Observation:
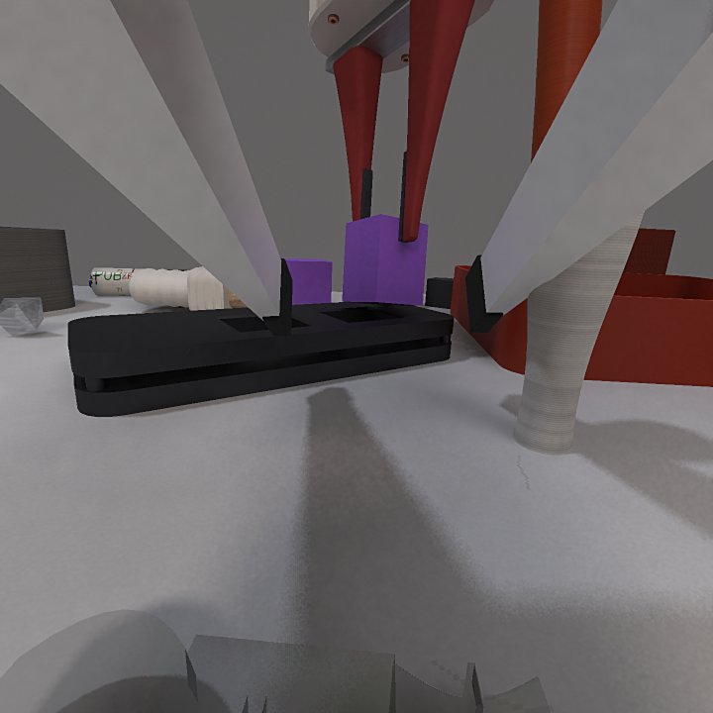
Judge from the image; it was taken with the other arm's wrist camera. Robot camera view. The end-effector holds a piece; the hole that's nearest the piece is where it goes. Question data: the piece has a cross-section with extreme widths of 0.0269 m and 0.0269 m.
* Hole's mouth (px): x=359, y=313
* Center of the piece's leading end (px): x=381, y=303
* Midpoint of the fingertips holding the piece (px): x=382, y=245
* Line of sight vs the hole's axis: 79.8°
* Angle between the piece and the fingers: 0.0°
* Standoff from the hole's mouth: 3.5 mm
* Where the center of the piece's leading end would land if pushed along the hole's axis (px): x=381, y=311
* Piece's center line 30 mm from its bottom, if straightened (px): x=385, y=237
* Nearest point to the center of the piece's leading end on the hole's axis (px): x=359, y=306

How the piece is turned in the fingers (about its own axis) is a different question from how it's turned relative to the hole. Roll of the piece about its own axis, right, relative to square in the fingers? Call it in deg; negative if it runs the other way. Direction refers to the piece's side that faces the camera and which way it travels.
-1.3

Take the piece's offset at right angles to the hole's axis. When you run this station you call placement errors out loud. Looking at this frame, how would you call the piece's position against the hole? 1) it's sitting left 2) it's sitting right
2

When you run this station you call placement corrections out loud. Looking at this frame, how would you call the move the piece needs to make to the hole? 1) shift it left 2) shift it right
1

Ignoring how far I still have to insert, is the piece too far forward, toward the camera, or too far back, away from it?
It's too far back.

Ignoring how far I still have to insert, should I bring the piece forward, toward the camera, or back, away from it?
I should bring it forward.

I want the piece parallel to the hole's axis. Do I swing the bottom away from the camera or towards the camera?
Away

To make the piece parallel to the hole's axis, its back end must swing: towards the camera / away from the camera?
Towards
